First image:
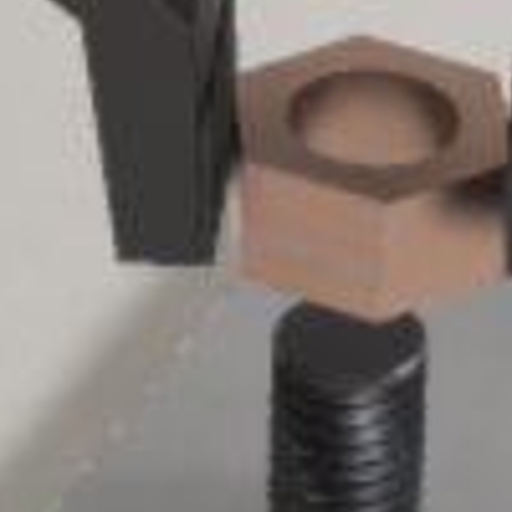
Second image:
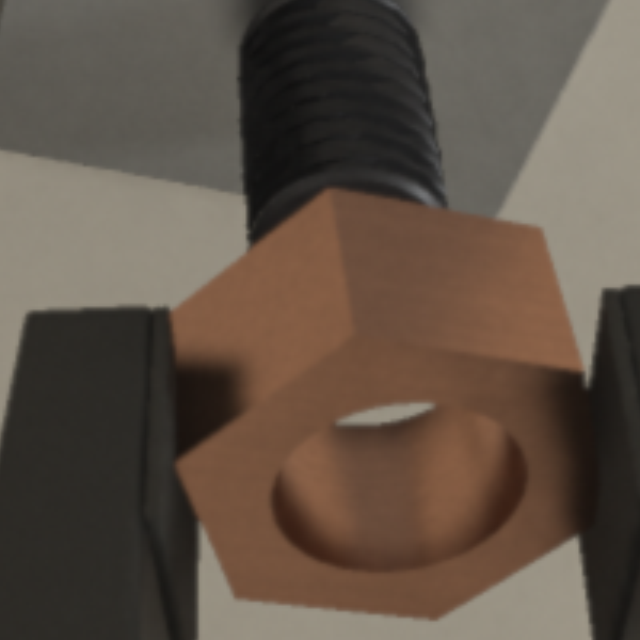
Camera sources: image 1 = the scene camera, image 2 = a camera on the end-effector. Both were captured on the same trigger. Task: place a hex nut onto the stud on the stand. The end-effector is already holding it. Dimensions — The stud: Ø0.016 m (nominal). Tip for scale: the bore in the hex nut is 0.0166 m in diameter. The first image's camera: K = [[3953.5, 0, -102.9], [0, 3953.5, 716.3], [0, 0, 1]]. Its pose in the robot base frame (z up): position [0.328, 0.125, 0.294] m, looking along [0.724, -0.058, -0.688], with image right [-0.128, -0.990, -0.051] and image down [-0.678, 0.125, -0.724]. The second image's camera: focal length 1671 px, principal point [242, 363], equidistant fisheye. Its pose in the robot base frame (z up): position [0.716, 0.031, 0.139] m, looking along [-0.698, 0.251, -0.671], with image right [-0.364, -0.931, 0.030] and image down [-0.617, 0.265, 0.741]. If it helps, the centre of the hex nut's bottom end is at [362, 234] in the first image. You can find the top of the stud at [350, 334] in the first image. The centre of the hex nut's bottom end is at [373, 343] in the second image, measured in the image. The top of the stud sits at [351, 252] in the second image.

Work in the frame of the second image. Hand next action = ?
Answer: Tilt the hex nut's rear end 3° left and 2° away from the camera, pivoting on its leading end. Shift the hex nut 0.9 mm left and 1.7 mm away from the camera. Then slide it straight on.
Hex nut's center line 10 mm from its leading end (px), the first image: [370, 148]
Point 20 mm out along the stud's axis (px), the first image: [355, 168]
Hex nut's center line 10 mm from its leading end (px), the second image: [392, 450]
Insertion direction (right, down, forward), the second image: [-0.03, -0.74, 0.67]
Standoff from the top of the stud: 10.9 mm
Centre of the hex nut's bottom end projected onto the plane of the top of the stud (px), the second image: [361, 234]
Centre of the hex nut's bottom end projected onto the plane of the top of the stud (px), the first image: [359, 323]

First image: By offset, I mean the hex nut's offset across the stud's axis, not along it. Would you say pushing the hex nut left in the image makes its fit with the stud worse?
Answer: No
